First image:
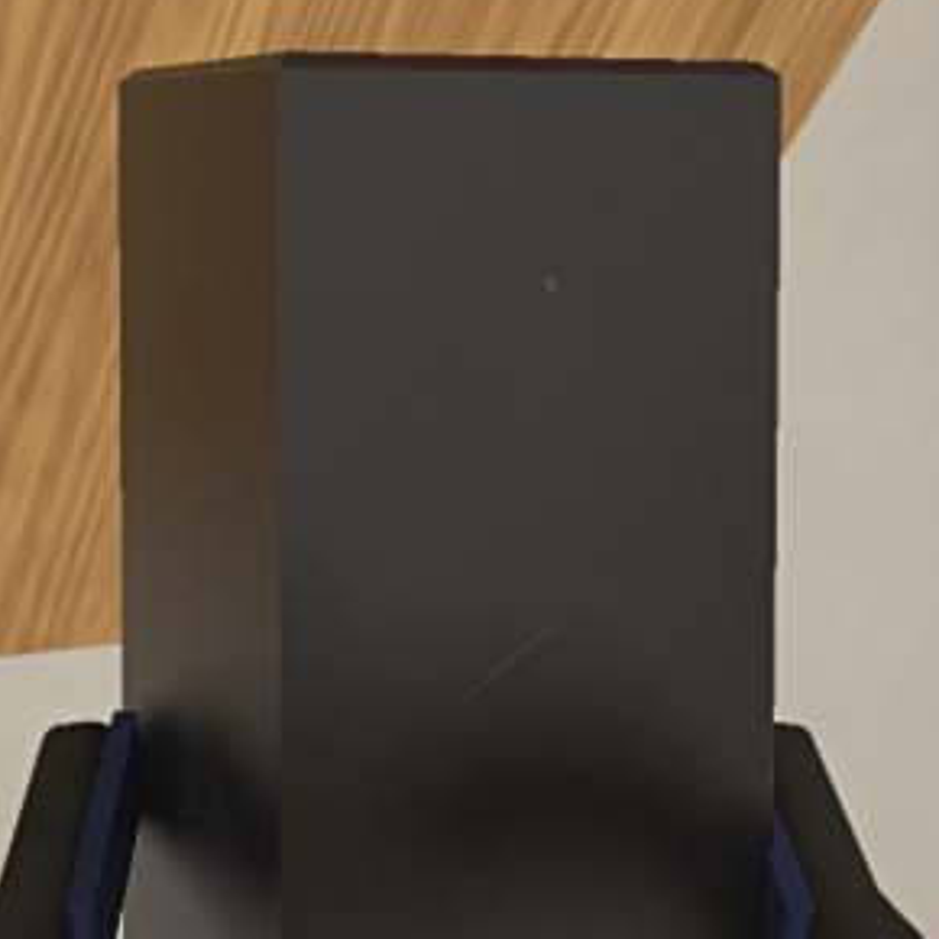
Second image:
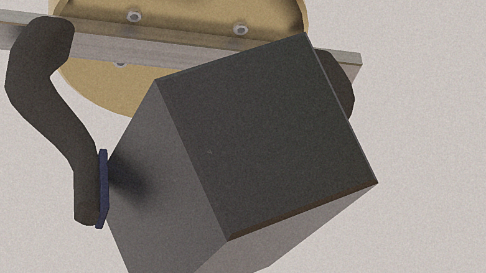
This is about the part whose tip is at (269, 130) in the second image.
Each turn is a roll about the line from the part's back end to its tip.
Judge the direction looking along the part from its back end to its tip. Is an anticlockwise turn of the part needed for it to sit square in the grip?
Yes
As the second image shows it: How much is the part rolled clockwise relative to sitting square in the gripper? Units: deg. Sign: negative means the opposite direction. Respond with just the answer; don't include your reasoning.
-25
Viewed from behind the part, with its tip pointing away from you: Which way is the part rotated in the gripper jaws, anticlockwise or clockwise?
Clockwise
